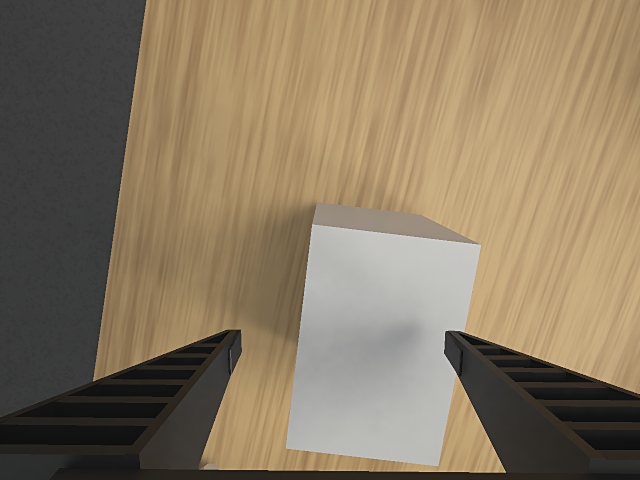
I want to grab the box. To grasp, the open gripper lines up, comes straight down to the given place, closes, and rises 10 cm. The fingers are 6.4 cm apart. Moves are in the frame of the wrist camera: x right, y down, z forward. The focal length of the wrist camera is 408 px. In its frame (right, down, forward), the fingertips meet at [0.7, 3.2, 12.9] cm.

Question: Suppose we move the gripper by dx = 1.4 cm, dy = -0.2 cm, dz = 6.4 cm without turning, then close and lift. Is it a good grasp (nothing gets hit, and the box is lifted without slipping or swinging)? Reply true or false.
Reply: true

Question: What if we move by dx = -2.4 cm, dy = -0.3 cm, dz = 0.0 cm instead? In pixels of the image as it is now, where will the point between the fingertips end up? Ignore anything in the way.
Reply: [265, 330]

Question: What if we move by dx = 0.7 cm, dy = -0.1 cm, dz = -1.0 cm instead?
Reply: [370, 347]
